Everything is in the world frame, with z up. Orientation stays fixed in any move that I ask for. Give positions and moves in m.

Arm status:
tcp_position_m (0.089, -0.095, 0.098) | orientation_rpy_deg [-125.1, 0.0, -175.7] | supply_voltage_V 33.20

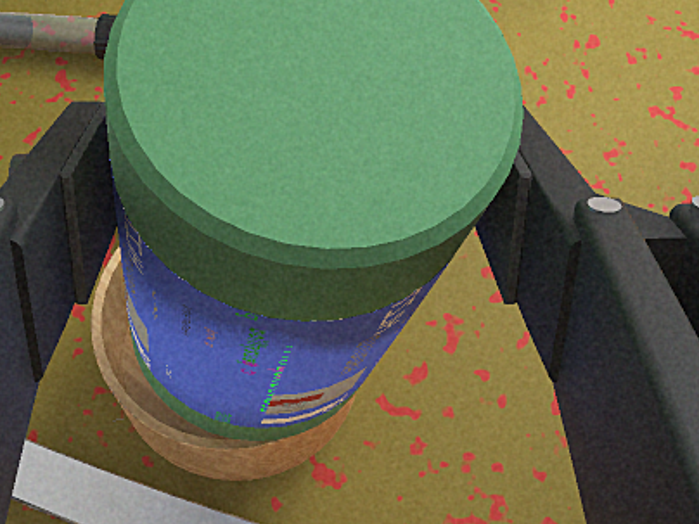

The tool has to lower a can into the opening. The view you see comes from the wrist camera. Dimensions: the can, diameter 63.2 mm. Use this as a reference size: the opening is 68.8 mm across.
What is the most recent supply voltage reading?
33.20 V
